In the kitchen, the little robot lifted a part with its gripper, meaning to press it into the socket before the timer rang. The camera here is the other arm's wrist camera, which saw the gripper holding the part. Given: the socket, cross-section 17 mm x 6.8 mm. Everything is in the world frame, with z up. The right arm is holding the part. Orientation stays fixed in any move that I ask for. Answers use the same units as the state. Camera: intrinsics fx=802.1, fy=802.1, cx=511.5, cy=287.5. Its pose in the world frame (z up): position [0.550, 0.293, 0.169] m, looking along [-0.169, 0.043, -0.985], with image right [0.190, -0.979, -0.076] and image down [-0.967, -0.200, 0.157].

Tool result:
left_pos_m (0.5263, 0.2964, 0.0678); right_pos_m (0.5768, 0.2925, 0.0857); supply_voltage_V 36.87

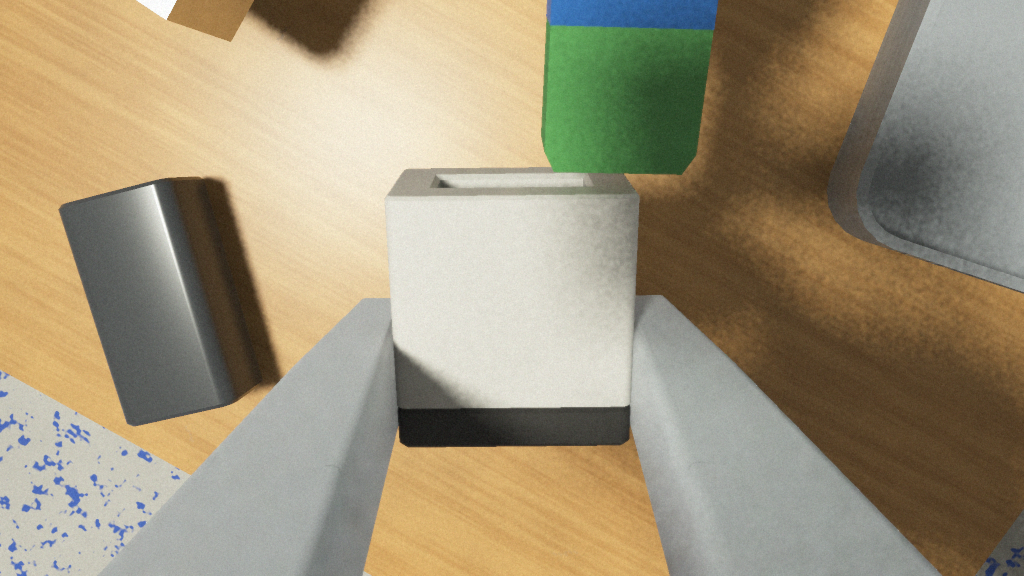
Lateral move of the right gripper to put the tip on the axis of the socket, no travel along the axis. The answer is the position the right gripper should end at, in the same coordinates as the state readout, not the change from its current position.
(0.5747, 0.3040, 0.0849)
